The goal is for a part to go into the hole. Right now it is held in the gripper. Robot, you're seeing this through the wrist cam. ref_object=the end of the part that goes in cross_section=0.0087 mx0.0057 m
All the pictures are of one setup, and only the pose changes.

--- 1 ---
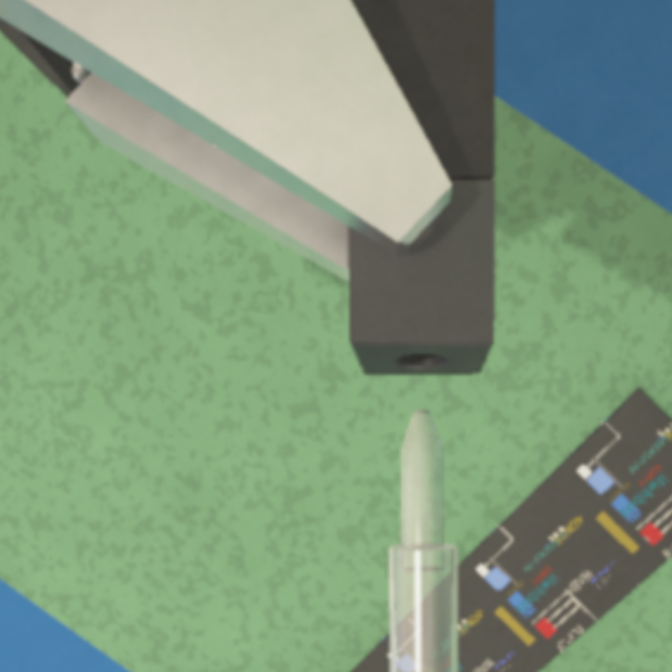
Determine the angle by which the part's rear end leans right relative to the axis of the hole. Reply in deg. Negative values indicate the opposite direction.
0
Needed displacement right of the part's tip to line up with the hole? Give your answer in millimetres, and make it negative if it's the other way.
0.0
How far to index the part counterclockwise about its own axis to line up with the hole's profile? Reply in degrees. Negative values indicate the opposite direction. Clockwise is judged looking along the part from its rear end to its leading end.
0
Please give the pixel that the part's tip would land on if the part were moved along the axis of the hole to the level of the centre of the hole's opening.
(422, 361)

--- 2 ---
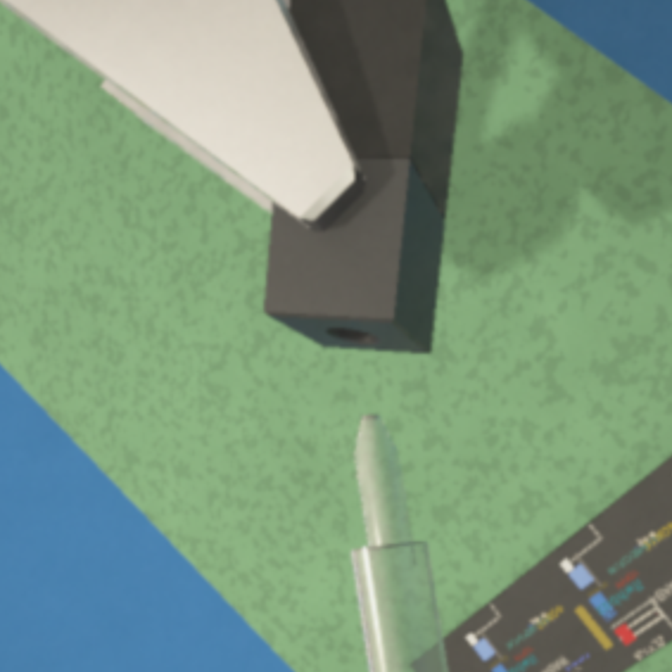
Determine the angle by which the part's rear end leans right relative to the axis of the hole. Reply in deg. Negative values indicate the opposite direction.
14
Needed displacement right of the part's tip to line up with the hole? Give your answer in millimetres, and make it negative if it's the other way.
-3.4
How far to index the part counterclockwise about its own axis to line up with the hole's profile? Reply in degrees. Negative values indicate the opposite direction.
0
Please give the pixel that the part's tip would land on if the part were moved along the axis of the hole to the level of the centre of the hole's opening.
(379, 338)

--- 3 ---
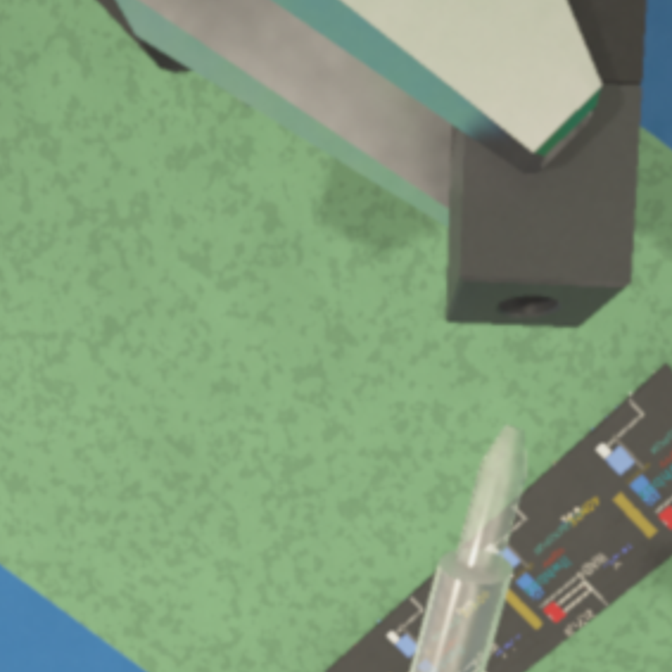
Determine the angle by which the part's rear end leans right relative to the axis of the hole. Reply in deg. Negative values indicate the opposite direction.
-13
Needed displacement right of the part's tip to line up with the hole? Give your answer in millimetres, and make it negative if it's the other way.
0.9
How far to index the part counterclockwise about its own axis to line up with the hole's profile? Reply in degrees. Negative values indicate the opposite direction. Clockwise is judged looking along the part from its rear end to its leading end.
-17
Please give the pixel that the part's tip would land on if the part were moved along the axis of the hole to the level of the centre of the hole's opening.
(519, 319)

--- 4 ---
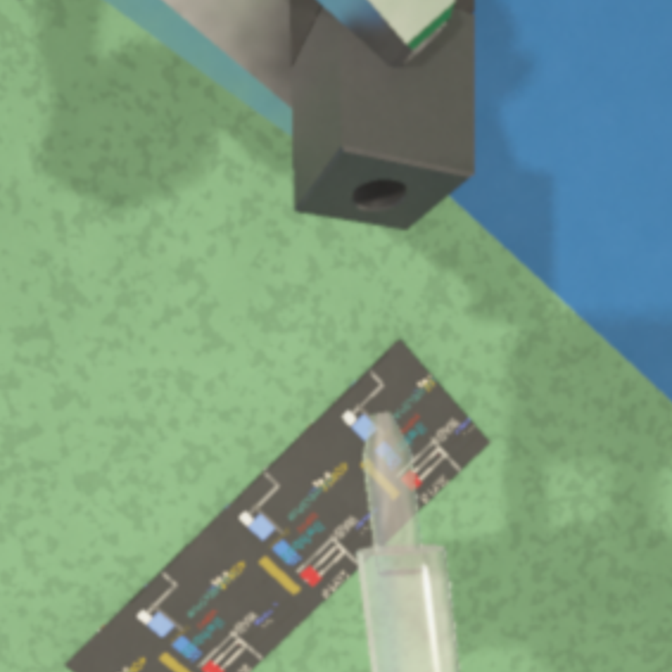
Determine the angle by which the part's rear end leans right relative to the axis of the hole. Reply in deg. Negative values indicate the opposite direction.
7
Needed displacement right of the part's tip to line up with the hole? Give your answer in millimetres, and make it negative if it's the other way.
-0.1
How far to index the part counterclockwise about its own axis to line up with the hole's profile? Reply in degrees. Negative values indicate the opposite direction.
1
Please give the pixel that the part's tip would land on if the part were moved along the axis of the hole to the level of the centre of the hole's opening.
(379, 191)

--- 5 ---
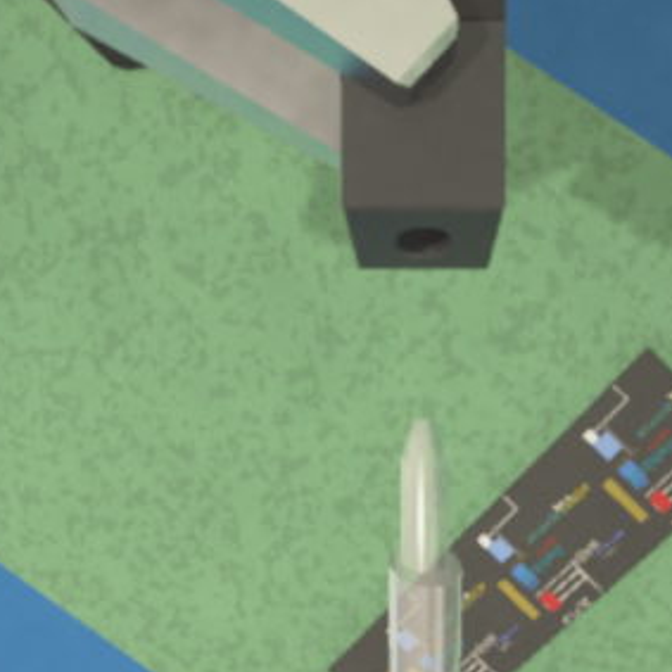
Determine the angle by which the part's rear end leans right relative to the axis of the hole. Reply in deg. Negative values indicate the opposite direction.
0
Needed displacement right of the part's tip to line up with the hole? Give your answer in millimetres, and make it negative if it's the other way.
0.0
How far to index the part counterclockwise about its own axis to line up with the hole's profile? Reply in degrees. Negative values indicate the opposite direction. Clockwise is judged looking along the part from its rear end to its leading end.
5
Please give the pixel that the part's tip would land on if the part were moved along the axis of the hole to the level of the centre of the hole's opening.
(423, 243)

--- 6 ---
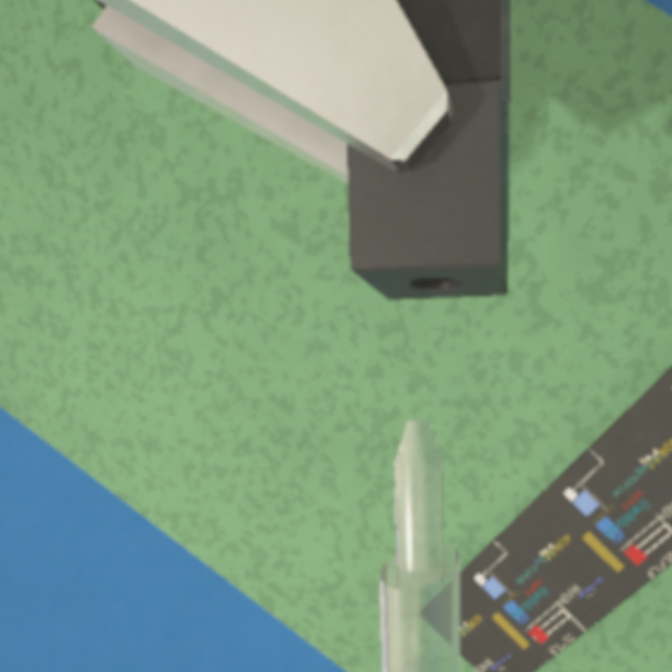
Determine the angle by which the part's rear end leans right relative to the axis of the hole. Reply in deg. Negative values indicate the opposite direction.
0
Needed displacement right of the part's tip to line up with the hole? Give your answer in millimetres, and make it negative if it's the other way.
2.3
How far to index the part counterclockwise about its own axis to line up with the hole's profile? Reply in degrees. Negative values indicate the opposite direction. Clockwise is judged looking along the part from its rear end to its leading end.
-4
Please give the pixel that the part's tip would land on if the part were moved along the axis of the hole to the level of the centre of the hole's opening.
(416, 271)

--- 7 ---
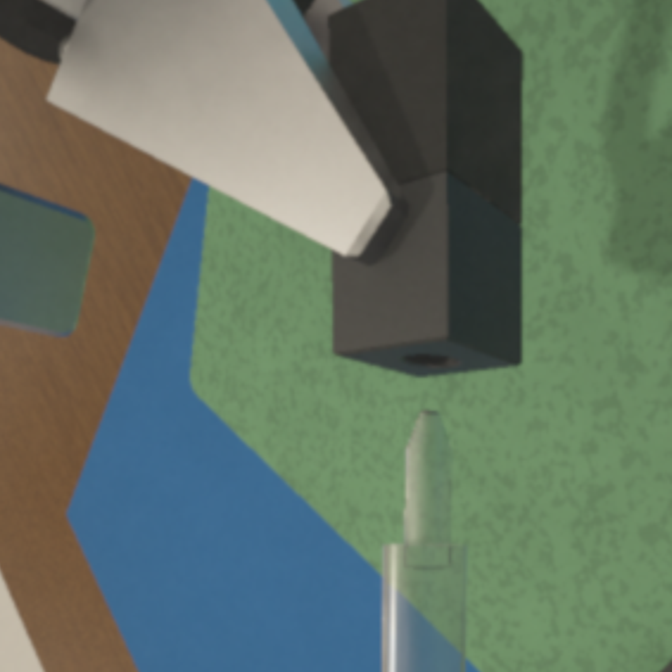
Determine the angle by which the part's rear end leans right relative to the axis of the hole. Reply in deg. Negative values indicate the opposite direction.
-1
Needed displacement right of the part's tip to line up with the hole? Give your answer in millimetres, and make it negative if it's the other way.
0.1
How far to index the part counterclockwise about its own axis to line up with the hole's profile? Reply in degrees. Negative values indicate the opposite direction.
11
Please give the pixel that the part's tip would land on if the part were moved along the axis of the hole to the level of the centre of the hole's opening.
(430, 361)

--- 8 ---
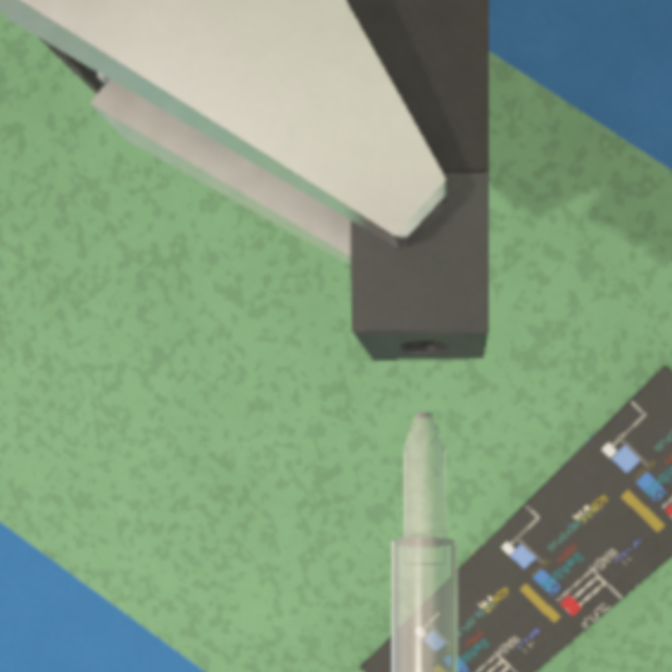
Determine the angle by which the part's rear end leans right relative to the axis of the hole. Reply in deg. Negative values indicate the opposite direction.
0
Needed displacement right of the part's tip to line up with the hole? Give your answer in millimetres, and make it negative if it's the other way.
0.0
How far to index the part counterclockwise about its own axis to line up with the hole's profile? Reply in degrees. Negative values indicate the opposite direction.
3
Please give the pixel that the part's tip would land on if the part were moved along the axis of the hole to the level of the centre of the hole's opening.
(423, 347)
